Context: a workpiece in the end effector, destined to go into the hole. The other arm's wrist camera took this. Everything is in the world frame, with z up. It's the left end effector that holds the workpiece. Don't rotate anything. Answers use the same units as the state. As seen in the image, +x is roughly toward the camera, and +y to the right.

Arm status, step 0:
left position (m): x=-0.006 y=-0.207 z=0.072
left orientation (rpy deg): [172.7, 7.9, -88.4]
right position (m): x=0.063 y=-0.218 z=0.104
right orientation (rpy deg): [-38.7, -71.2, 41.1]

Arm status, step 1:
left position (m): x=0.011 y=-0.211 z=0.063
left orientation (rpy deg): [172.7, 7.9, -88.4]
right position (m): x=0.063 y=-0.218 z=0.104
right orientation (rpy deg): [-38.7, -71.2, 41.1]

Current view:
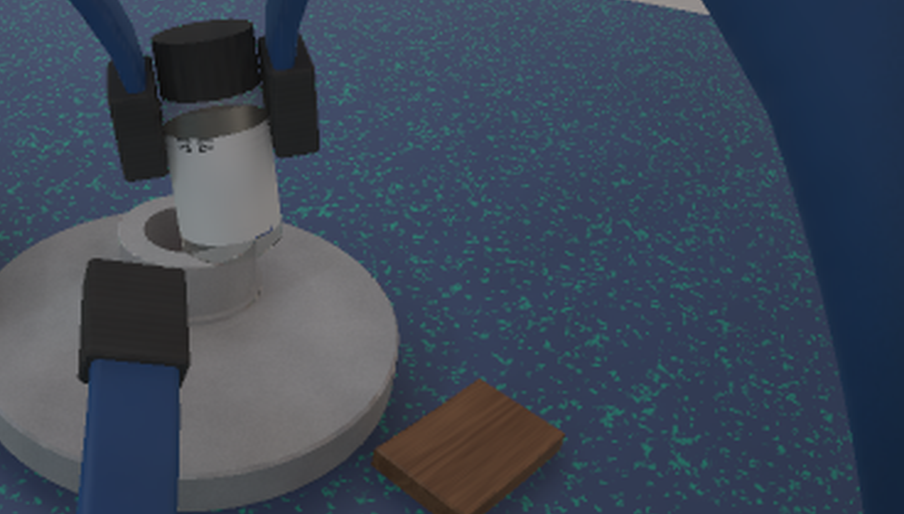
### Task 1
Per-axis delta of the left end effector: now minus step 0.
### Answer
x=0.017 y=-0.004 z=-0.009
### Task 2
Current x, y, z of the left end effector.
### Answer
x=0.011 y=-0.211 z=0.063
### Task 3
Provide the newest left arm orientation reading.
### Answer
[172.7, 7.9, -88.4]
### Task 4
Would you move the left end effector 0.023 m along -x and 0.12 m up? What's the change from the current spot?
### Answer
x=-0.023 y=0.000 z=0.120
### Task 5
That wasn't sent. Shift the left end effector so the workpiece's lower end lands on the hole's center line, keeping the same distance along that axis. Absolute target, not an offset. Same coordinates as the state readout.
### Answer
x=-0.027 y=-0.220 z=0.063
